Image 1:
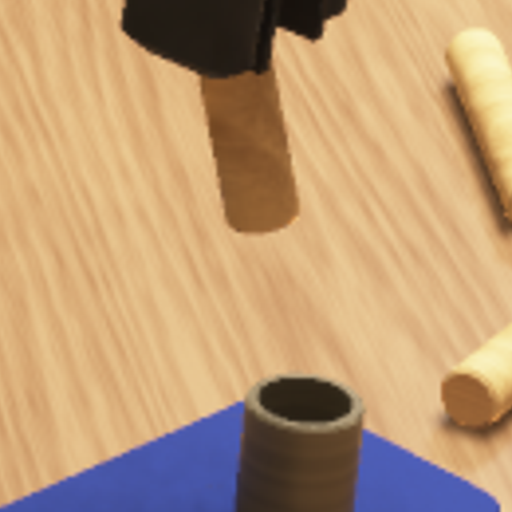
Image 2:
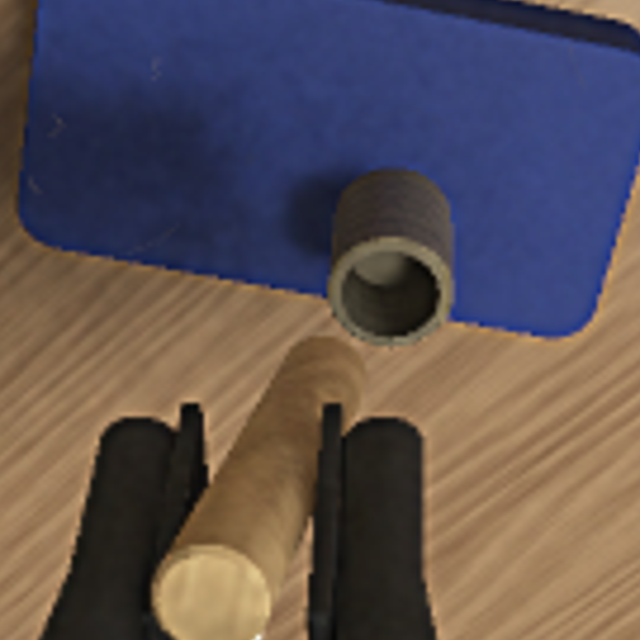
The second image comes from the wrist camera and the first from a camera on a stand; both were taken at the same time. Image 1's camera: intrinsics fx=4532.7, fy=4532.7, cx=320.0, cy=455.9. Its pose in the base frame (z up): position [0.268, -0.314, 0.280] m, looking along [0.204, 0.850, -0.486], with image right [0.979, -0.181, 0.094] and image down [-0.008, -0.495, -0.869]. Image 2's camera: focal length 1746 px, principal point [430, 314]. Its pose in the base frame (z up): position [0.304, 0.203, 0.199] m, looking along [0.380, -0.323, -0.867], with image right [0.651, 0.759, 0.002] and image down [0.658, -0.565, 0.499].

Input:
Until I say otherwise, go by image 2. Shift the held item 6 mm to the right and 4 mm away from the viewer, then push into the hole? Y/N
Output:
No. Swing the held item's back end 7° to the right and 13° away from the viewer, pivoting on its leading end. Then make that move, and push it straight in.
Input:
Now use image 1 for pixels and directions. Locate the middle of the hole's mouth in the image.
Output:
[305, 400]
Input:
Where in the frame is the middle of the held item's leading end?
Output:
[264, 220]
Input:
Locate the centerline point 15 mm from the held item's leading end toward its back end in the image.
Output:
[241, 99]
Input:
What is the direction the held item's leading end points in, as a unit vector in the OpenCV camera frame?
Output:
[0.16, 0.88, 0.46]
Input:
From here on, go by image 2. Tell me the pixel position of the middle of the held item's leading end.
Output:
[324, 375]
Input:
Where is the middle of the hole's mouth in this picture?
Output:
[390, 295]
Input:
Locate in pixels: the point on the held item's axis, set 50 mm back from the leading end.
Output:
[214, 592]
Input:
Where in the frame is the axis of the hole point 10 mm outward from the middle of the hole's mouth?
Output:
[388, 340]
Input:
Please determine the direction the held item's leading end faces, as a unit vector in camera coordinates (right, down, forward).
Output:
[0.10, -0.28, 0.96]
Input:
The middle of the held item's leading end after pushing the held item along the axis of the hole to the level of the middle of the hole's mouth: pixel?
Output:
[336, 259]
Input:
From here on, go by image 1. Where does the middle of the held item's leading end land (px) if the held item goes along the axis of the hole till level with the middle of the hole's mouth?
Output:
[245, 407]
